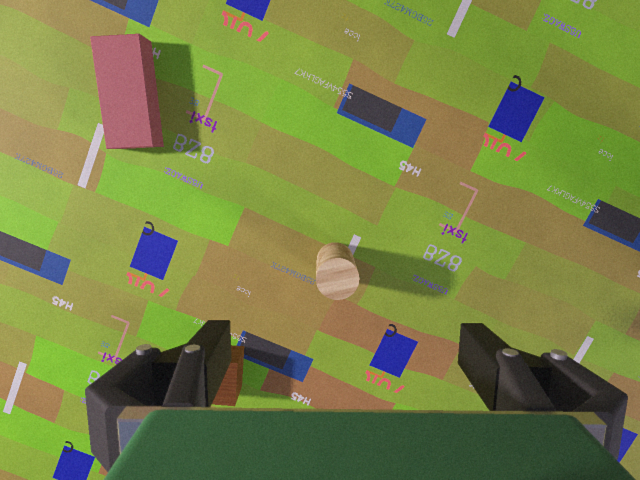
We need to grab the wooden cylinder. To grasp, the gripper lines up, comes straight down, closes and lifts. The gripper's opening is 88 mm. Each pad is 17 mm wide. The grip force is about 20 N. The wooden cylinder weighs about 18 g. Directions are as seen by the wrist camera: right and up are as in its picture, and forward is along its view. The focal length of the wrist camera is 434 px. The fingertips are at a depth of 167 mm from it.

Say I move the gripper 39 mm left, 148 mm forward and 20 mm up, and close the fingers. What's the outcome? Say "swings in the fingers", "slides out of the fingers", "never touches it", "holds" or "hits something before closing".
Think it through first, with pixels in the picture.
Open fingertips: (218, 265) and (339, 266)
Their height above the table: 13 mm
Way in: a finger hits the wooden cylinder at (355, 269).
Answer: hits something before closing

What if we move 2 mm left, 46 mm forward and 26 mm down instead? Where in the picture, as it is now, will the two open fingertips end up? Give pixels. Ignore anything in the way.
(246, 372) and (425, 374)

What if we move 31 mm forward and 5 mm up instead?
(244, 314) and (437, 317)

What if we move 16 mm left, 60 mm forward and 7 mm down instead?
(223, 327) and (391, 329)
